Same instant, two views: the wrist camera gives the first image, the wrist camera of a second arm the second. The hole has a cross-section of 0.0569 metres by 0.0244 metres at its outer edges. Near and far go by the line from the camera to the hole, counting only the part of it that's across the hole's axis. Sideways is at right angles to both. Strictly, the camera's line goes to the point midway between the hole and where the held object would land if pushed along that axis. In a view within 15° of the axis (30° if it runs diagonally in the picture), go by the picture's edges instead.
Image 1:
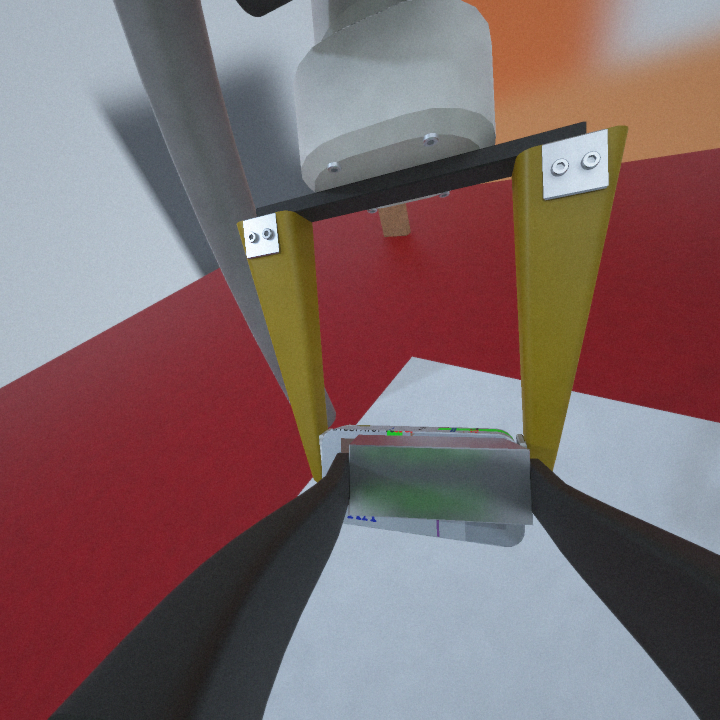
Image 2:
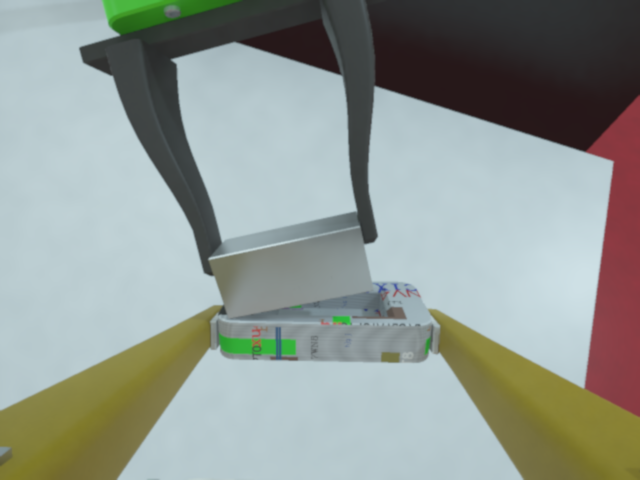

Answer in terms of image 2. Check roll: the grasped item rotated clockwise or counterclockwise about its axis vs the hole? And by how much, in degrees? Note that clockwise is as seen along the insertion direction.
clockwise, 1°
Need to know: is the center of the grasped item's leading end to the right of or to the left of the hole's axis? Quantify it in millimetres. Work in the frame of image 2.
left, 5.1 mm
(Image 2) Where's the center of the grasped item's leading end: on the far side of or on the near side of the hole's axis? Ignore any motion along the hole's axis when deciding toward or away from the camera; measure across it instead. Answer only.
near side
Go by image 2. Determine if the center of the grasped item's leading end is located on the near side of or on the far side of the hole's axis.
near side
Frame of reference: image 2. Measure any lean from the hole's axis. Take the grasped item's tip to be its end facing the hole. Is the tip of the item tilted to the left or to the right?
The tip is tilted to the right.
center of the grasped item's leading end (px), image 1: (429, 465)
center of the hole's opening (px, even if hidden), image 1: (420, 482)
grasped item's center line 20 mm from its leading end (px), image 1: (435, 479)
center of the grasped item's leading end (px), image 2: (302, 292)
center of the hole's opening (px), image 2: (315, 299)
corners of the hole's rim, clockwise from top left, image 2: (251, 286), (380, 288), (388, 314), (239, 311)
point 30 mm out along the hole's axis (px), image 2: (315, 228)
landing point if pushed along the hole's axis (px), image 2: (302, 308)
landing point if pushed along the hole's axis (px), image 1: (431, 460)
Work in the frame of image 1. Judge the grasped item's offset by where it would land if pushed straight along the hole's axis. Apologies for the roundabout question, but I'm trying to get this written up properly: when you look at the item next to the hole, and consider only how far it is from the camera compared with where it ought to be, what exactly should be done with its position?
Move it farther from the camera
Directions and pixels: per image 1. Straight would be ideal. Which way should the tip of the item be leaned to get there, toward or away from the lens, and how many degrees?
Toward the lens, 9°
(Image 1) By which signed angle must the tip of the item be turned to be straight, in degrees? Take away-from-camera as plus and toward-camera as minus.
-9°
